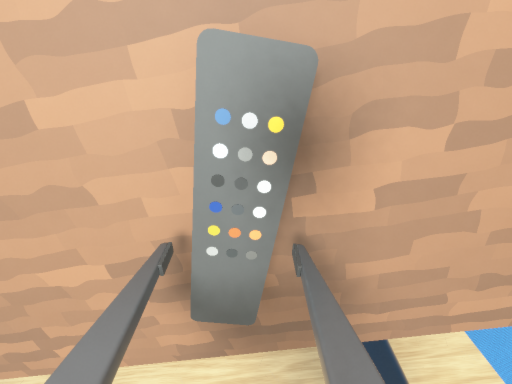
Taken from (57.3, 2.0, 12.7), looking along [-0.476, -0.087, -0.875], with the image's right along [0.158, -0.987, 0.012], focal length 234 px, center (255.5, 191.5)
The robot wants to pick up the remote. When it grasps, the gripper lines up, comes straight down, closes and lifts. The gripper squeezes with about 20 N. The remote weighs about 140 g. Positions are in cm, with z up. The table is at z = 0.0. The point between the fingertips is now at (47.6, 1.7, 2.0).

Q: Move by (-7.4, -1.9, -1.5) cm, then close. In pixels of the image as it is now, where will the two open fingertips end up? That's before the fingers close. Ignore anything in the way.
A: (203, 305) and (291, 306)

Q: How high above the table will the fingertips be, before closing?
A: 0.5 cm

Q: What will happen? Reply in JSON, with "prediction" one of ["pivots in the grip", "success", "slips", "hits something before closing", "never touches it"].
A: {"prediction": "hits something before closing"}

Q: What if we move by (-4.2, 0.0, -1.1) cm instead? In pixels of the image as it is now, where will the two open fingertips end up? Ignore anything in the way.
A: (178, 280) and (276, 281)

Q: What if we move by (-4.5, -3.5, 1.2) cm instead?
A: (222, 316) and (330, 317)

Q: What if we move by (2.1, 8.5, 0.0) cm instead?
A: (6, 198) and (144, 200)
